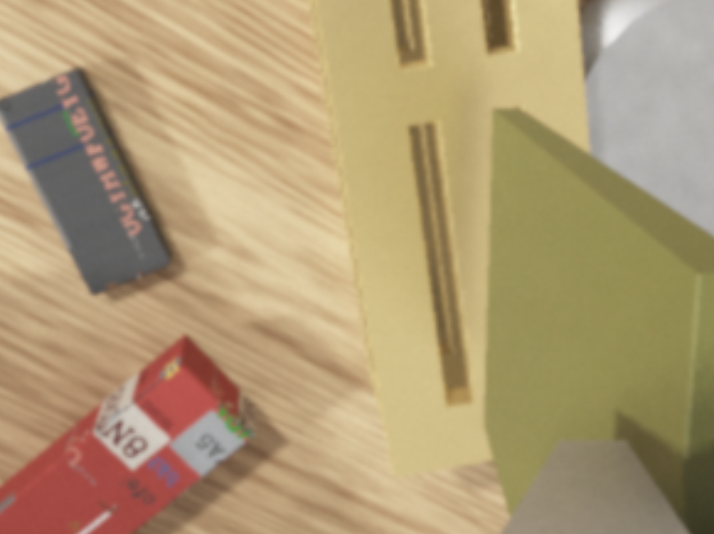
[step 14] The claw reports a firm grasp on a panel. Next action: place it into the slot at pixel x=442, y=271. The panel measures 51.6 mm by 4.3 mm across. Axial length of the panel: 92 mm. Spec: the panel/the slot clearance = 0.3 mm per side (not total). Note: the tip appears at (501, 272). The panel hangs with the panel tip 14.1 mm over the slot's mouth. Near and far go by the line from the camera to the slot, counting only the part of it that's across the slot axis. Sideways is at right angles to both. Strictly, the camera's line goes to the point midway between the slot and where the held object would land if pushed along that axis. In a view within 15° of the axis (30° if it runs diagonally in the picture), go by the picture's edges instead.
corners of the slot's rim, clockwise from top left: (408, 126), (437, 121), (474, 402), (447, 407)
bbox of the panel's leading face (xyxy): [483, 108, 520, 424]
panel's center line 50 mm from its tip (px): (566, 400)
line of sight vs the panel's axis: 18 degrees
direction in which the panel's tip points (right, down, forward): [0.00, -0.20, 0.98]
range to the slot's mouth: 16.6 cm
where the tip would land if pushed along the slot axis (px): (482, 243)
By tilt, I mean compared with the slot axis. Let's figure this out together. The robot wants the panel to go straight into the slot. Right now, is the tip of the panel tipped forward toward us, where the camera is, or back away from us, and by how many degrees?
Back away from us, 7 degrees.
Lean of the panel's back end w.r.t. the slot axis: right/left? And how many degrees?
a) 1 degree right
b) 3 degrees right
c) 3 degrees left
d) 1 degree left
c
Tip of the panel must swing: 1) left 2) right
1
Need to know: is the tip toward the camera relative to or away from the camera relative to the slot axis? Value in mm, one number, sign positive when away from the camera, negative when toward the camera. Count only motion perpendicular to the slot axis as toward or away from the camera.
-0.8
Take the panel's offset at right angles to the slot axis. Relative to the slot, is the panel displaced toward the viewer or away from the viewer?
Toward the viewer
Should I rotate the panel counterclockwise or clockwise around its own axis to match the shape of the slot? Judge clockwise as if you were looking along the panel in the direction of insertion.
counterclockwise
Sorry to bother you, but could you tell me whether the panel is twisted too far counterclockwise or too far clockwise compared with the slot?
Clockwise
